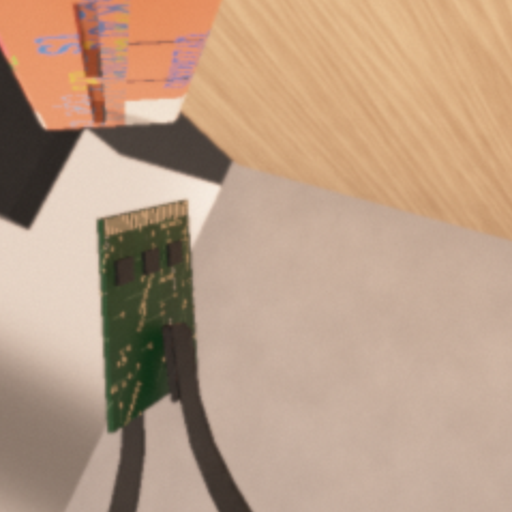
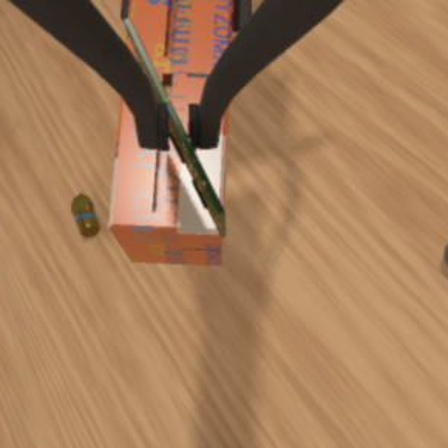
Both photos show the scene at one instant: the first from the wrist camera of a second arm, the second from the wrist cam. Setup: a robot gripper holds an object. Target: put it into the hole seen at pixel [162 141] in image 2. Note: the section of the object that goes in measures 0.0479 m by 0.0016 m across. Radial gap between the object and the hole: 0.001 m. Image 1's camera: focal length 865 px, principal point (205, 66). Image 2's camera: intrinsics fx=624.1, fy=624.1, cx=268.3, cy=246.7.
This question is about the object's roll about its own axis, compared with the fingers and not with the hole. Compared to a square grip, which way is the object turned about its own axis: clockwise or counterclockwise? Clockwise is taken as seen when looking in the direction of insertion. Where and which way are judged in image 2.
Counterclockwise
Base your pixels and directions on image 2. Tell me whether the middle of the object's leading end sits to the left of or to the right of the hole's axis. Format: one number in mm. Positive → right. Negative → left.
6.2
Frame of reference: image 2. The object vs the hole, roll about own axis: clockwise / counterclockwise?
Counterclockwise
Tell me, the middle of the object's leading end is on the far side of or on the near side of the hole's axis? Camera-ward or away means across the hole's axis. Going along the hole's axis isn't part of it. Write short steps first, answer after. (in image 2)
Image 2: leading end at (187, 163), hole at (162, 141)
Image 1: leading end at (146, 207), hole at (97, 105)
Let g be the gap along the axis, d the offset away from image 2's camera, and s the offset to the right in image 2
s ≈ 6.2 mm
In image 2 it looks -7.8 mm out along the axis: 0.4 g + 0.91 d - 0.03 s = -7.8
In image 1 it looks 25.9 mm out along the axis: 0.98 g - 0.18 d - 0.05 s = 25.9
Solving: g = 23.3 mm, d = -18.6 mm
Answer: Near side
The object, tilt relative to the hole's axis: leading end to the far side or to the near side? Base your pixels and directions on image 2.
Far side
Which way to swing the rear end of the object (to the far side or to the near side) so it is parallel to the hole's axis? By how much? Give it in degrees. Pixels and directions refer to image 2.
8° to the far side
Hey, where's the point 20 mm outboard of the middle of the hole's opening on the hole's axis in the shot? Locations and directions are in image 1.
(102, 191)
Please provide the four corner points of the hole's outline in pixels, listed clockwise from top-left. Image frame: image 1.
(86, 84), (103, 83), (106, 123), (93, 123)
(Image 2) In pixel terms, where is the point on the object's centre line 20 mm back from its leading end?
(182, 146)
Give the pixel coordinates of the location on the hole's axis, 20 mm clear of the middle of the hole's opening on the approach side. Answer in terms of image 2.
(156, 114)
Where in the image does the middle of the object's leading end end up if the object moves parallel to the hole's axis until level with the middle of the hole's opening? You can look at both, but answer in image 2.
(191, 189)
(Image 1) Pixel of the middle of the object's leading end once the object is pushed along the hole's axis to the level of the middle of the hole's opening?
(140, 115)
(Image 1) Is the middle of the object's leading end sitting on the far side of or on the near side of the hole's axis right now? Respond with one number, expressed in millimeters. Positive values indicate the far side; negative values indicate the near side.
16.6
